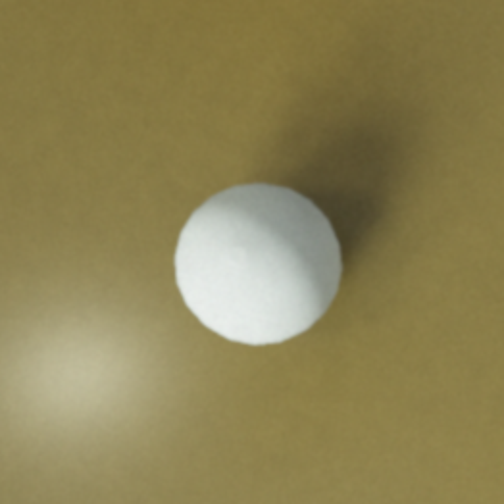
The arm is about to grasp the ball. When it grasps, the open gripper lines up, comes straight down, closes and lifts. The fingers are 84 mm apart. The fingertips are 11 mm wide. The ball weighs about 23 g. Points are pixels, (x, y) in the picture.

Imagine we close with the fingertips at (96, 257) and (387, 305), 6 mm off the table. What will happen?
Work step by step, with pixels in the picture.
Way in: clear.
The fingers overlap it by 36 mm from their tips.
Width at the pads: 41 mm
Once gripped, the pads press on it head-on.
Weight: about 23 g
Center of mass: (261, 263), 5 mm horizontally from the middle of where it's gripped
The pads can hold that.
Answer: It's held firmly, and lifts cleanly.
